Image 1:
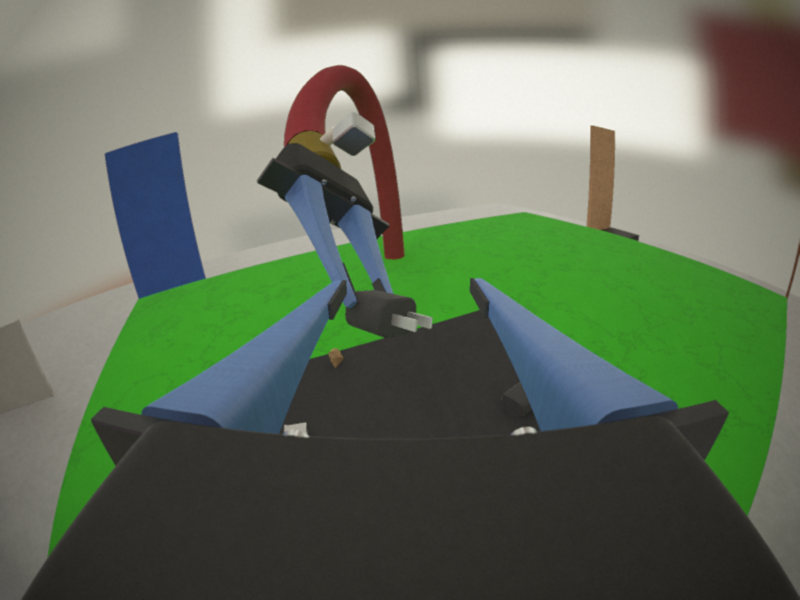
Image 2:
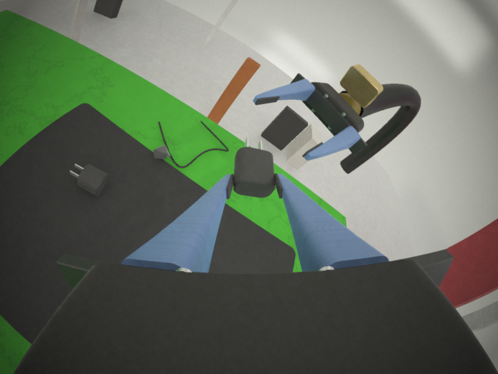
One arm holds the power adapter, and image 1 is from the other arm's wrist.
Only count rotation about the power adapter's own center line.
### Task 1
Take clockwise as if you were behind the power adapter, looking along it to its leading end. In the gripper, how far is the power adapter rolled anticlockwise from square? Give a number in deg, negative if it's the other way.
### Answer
-19
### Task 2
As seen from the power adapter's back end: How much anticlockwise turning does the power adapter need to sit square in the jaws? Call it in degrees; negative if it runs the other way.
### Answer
19
